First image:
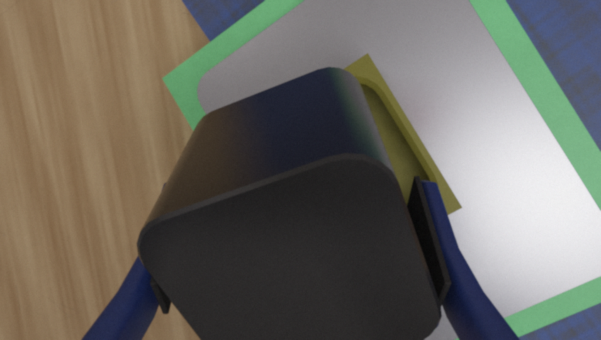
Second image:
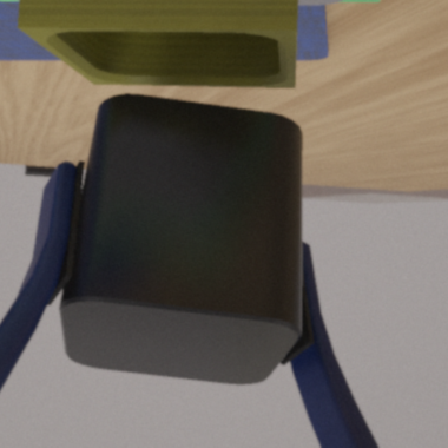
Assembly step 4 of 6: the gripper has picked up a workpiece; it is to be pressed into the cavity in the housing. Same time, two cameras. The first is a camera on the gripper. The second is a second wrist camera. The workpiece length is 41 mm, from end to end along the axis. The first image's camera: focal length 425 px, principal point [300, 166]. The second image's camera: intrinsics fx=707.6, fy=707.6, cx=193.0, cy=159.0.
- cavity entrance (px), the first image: [338, 175]
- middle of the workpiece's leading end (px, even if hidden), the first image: [298, 164]
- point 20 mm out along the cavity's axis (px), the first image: [325, 185]
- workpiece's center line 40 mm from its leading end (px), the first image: [297, 286]
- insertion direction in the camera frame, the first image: [0.24, -0.11, 0.97]
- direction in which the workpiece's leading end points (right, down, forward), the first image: [0.00, -0.49, 0.87]
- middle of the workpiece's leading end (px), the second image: [192, 157]
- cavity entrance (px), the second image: [175, 62]
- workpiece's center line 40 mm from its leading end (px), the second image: [174, 344]
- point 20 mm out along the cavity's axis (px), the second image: [170, 160]
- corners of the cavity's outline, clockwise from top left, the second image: [41, 33], [276, 35], [280, 85], [103, 81]
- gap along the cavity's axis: 18 mm
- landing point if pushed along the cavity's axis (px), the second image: [197, 71]
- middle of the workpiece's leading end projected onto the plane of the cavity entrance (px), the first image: [314, 157]
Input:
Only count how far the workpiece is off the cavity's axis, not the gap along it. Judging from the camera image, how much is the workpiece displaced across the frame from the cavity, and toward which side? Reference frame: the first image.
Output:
7 mm toward the left
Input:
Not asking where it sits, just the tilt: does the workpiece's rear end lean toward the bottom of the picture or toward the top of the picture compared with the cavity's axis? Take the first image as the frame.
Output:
down
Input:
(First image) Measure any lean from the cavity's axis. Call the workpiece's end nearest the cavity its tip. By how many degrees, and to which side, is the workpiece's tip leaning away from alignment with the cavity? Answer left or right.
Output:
13 degrees, left
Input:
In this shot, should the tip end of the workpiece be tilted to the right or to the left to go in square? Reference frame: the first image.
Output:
It should be tilted to the right.
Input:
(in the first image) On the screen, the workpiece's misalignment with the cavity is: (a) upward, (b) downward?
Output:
(a) upward
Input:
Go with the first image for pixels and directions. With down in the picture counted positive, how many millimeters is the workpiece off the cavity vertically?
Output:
-5 mm
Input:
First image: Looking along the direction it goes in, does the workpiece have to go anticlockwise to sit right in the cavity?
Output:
Yes
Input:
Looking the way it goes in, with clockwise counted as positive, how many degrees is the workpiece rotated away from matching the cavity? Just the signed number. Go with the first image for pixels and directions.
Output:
+13
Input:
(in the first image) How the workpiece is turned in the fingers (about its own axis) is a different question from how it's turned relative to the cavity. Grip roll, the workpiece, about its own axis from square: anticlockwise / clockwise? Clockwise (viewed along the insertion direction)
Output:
anticlockwise
